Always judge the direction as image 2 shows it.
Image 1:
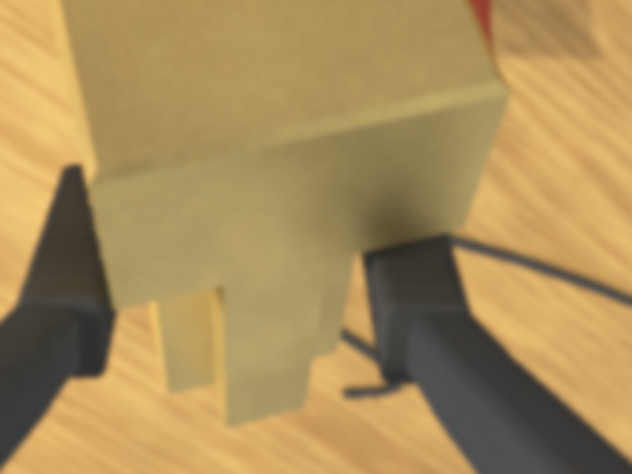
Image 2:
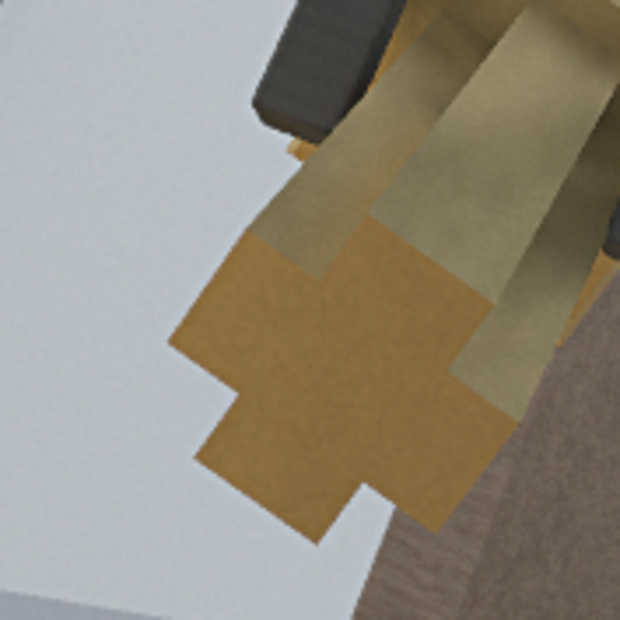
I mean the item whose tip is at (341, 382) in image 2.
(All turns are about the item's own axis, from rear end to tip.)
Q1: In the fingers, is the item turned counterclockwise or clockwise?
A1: clockwise

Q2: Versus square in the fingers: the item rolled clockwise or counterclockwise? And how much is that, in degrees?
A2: clockwise, 15.7 degrees
